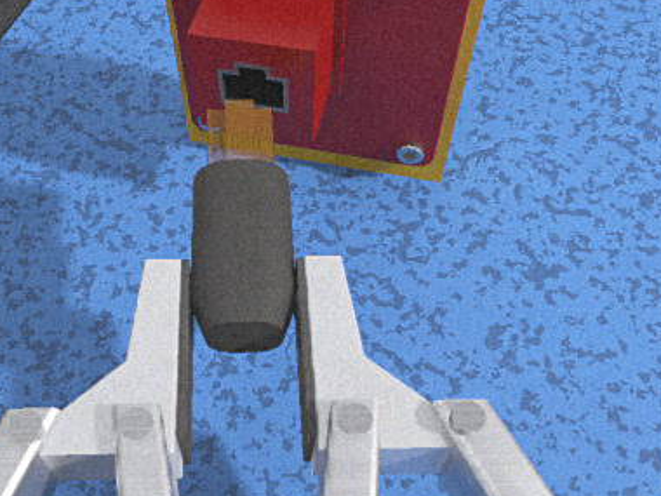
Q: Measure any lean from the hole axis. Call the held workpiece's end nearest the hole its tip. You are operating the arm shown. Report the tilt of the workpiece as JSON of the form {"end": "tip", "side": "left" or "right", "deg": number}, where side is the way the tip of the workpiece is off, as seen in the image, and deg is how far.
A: {"end": "tip", "side": "left", "deg": 16}
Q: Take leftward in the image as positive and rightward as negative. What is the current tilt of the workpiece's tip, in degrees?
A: 16°
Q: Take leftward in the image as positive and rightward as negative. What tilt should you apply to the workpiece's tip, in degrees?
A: -16°
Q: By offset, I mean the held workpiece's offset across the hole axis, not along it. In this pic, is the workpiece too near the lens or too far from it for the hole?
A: Too near
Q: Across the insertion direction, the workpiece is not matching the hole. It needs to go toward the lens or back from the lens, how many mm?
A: Back from the lens, 1.3 mm.
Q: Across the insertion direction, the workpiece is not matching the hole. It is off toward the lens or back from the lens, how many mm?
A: Toward the lens, 1.3 mm.
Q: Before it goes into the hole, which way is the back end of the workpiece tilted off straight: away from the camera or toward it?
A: The back end is tilted 5° toward the camera.
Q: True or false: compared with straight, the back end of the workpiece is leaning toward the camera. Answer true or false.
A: true
